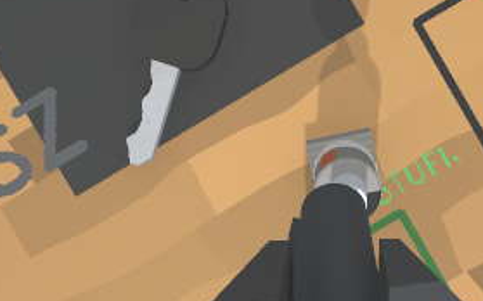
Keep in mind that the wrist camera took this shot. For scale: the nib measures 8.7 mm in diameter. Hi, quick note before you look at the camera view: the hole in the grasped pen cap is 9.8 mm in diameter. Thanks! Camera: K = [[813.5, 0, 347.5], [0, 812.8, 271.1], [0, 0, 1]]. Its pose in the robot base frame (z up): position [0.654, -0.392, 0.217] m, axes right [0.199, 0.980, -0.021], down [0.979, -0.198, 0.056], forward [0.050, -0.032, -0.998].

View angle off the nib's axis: 14°
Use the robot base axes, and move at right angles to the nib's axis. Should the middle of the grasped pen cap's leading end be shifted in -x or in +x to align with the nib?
+x
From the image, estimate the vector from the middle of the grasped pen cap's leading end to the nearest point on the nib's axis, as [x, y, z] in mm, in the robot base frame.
[1.5, 3.4, -0.4]
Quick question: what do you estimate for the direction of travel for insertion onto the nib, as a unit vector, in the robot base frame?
[-0.26, 0.00, -0.97]
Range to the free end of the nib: 17.1 cm
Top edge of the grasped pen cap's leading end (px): [333, 182]
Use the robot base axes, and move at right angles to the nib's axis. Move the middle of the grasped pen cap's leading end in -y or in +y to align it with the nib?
+y
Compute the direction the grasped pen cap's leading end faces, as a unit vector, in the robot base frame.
[-0.47, 0.02, -0.88]
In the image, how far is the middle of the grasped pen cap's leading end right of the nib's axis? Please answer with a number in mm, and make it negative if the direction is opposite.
-3.6
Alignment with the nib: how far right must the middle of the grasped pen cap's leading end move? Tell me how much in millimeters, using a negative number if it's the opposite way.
3.6
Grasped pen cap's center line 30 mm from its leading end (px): [341, 291]
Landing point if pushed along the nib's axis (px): [333, 208]
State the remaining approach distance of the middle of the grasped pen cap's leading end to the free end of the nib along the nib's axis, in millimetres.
Unclear when looking along the axis: roughly 0 to 13 mm. A side view would settle it.
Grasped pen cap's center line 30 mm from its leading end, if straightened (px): [336, 255]
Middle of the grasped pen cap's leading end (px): [333, 212]
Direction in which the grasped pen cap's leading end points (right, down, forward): [-0.06, -0.52, 0.85]
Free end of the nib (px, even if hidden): [350, 212]
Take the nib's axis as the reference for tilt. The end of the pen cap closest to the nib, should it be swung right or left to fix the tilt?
It should be swung right.
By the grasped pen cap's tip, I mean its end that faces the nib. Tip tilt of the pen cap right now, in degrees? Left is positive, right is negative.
+2°
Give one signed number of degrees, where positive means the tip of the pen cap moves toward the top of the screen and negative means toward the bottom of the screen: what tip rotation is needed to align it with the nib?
-13
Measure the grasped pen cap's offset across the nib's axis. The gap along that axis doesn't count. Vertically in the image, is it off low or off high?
High
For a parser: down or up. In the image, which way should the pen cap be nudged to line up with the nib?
down
